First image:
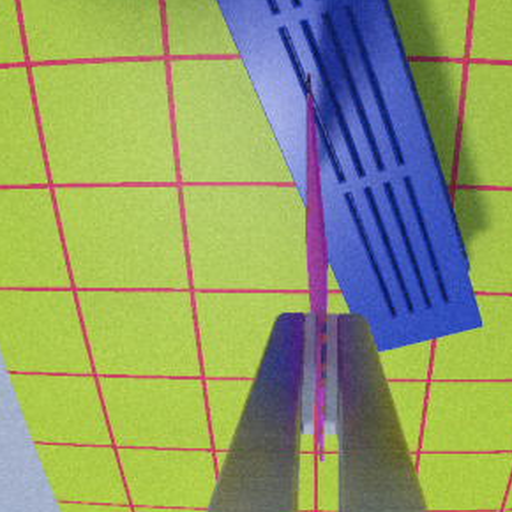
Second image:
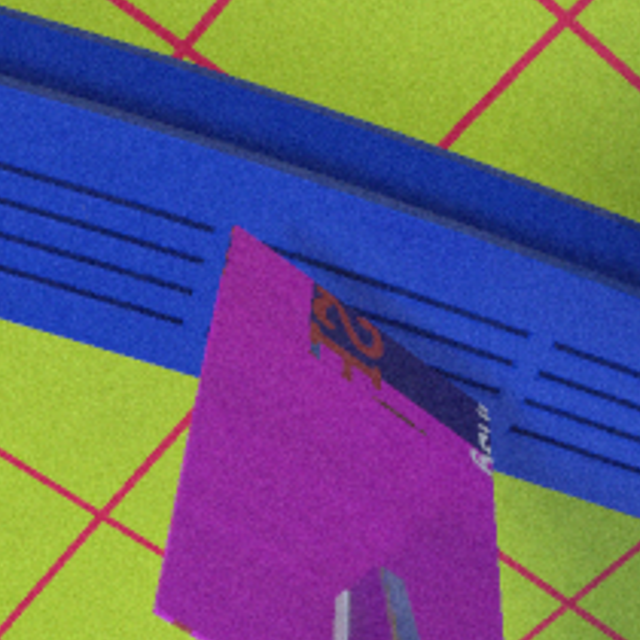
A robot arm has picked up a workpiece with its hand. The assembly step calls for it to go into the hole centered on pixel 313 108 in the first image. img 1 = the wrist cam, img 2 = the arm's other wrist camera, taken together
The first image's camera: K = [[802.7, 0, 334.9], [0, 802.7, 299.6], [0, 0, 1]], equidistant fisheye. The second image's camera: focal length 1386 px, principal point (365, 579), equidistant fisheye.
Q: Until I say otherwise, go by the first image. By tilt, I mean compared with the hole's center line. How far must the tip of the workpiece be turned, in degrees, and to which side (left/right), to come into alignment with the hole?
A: 3 degrees, right

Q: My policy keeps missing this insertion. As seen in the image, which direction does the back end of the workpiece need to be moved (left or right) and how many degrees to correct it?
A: Left, 3 degrees

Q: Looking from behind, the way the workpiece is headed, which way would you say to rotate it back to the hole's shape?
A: Counterclockwise.

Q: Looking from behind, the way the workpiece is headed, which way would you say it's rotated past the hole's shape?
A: Clockwise.

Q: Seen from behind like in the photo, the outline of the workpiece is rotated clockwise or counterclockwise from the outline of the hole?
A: clockwise

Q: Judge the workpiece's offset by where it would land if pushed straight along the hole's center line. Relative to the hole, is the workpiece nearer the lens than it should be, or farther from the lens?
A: Farther

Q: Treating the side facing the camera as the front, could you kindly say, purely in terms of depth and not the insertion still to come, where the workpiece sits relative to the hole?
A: Behind it

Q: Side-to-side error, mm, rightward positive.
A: -1 mm
